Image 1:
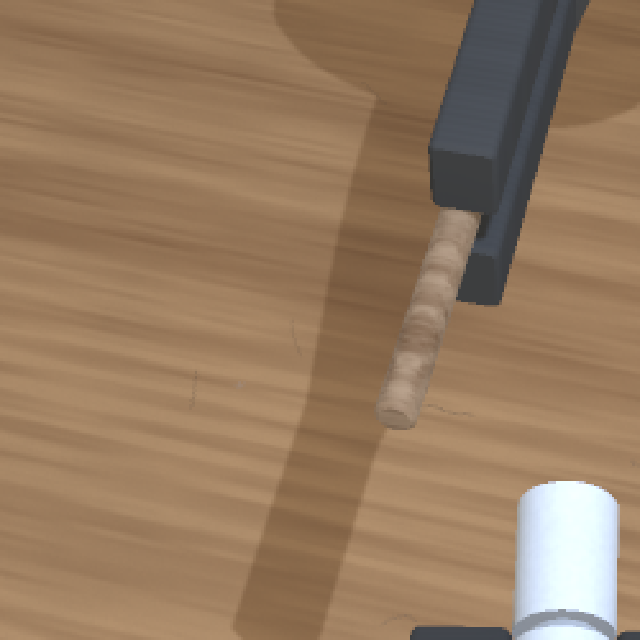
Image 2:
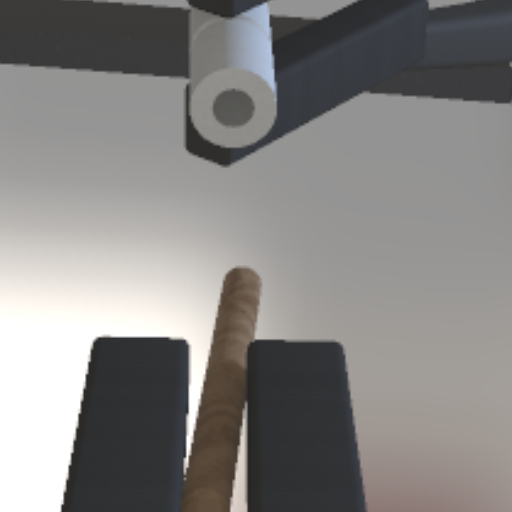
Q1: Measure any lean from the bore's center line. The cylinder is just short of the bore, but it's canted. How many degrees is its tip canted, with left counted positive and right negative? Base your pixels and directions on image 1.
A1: +10°
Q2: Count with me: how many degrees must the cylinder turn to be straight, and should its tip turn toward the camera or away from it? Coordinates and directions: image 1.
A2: 4 degrees, away from the camera.
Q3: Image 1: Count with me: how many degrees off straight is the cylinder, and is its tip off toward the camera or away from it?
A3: 4 degrees, toward the camera.
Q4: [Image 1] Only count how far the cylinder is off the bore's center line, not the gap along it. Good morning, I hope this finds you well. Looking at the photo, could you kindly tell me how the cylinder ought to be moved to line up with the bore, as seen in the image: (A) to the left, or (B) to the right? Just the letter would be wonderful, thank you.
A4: B
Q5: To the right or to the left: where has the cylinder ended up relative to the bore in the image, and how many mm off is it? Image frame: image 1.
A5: To the left, 17.3 mm
